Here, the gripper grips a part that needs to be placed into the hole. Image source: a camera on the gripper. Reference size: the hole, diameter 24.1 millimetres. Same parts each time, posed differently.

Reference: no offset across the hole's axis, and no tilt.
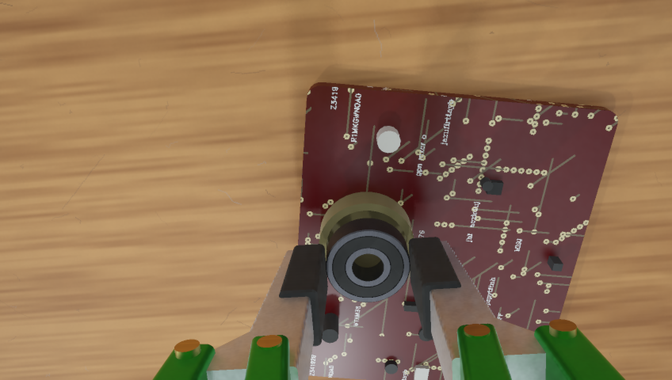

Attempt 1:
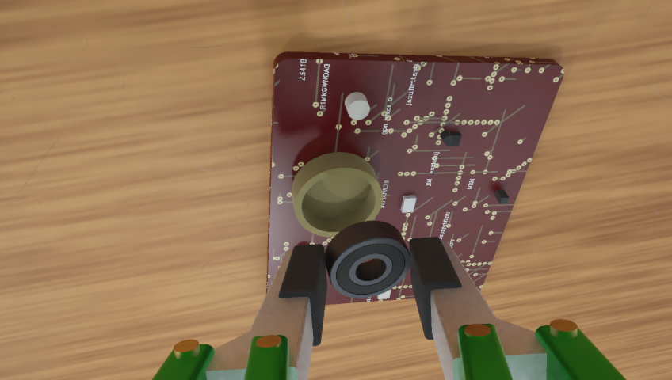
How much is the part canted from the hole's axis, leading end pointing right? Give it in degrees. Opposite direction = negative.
-3

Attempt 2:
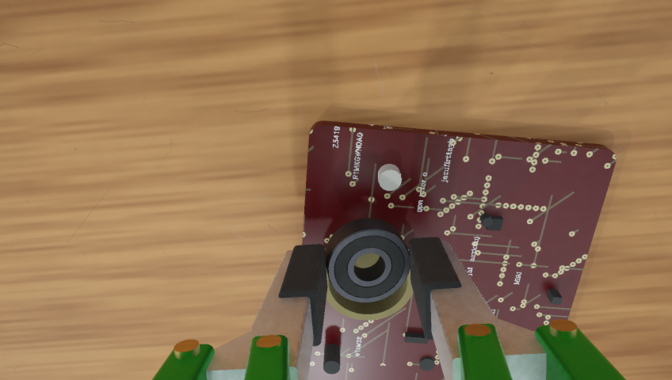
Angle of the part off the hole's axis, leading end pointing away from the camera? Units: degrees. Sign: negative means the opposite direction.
0
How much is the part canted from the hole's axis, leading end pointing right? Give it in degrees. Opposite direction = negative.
-9

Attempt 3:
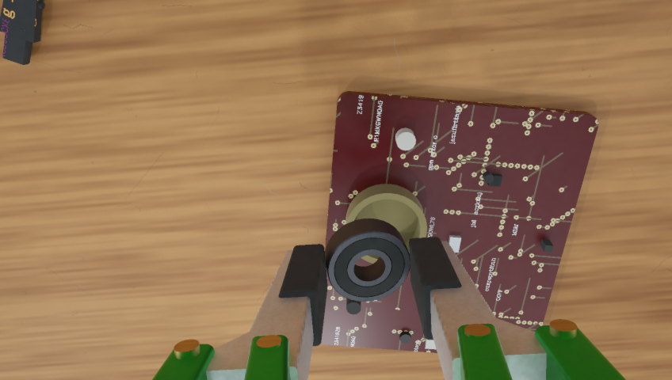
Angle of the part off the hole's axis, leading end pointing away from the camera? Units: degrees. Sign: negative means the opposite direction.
-5
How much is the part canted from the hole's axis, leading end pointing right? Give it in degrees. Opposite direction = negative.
-8

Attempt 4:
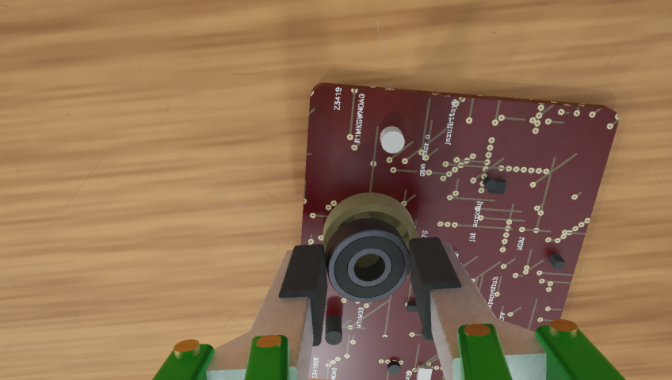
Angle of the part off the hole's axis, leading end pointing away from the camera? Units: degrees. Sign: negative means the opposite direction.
-1
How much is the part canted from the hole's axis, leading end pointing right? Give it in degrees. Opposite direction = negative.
-7
